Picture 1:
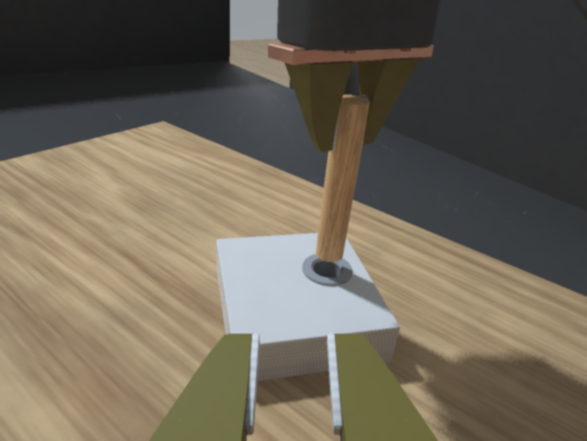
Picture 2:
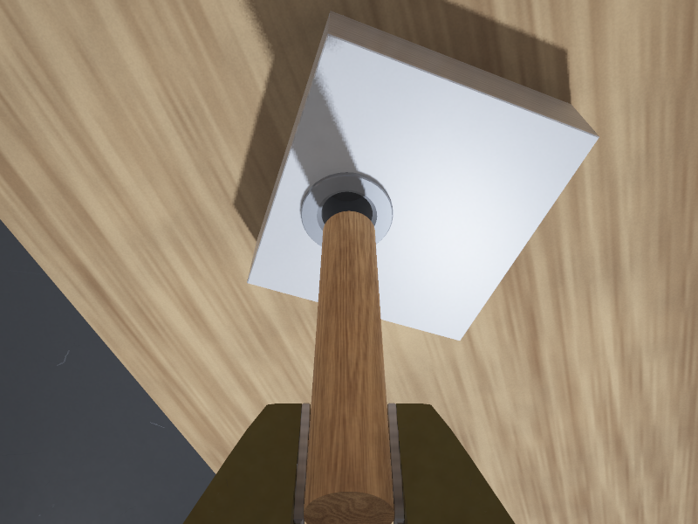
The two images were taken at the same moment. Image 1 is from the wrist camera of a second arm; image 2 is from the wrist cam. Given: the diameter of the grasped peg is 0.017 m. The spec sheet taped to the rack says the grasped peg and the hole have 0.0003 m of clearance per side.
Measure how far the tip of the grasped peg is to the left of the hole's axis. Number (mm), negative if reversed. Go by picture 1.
0.1
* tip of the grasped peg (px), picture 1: (329, 253)
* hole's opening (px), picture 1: (327, 267)
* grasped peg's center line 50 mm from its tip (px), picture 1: (340, 179)
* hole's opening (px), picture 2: (346, 216)
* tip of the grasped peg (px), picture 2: (348, 233)
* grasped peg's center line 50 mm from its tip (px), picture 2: (348, 345)
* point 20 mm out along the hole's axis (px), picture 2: (346, 251)
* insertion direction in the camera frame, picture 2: [0.00, -0.60, 0.80]
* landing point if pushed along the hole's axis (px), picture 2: (348, 215)
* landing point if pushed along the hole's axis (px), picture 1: (327, 268)
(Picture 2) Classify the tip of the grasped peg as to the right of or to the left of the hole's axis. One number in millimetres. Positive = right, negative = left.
0.7
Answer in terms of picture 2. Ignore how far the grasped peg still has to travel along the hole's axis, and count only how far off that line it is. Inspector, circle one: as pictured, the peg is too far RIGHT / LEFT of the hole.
Right
